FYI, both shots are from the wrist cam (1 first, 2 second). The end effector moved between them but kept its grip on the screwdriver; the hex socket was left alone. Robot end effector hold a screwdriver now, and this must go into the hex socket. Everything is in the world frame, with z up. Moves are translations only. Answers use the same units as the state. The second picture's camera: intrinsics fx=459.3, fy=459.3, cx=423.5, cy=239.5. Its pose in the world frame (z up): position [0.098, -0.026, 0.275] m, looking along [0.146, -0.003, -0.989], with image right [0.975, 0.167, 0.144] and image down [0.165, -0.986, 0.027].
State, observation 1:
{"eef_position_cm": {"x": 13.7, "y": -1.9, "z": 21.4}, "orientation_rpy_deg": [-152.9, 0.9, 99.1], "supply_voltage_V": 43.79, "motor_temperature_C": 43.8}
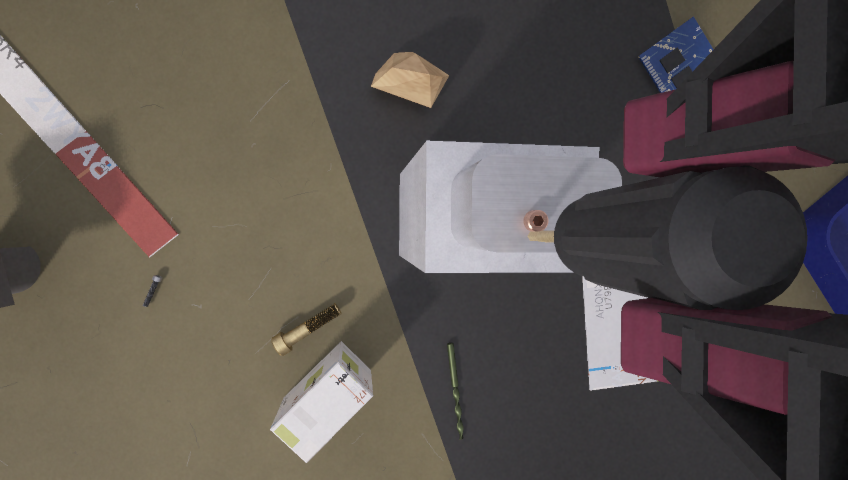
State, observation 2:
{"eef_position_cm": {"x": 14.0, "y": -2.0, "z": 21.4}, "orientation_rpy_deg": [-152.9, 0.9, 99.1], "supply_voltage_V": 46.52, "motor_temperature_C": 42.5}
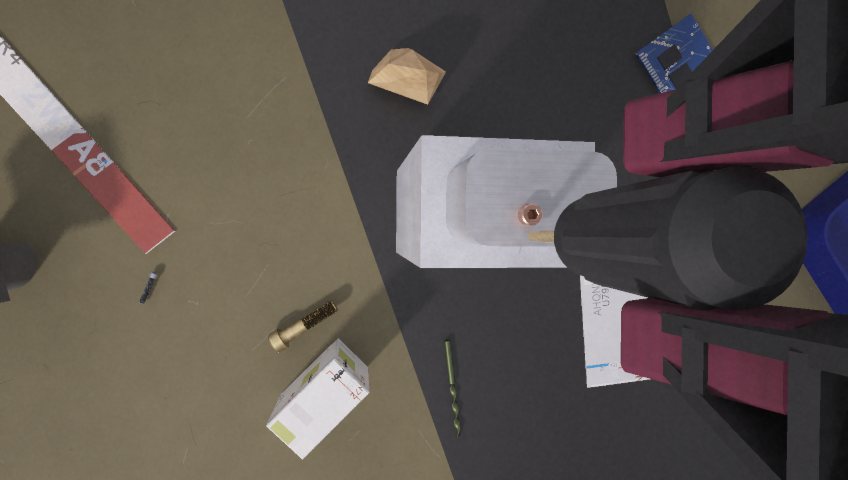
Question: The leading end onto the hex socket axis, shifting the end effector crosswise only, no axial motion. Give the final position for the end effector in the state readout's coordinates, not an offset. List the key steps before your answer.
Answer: Now at {"x": 14.0, "y": -2.0, "z": 21.4}
Move by {"x": -0.1, "y": 0.7, "z": 0.0}
x: 14.0 - 0.1 = 13.9
y: -2.0 + 0.7 = -1.3
z: 21.4 + 0.0 = 21.4
=> {"x": 13.9, "y": -1.3, "z": 21.4}

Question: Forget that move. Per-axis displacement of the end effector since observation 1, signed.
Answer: {"x": 0.3, "y": -0.1, "z": 0.0}

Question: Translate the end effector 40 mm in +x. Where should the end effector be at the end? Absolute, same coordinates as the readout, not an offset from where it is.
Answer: {"x": 18.0, "y": -2.0, "z": 21.4}
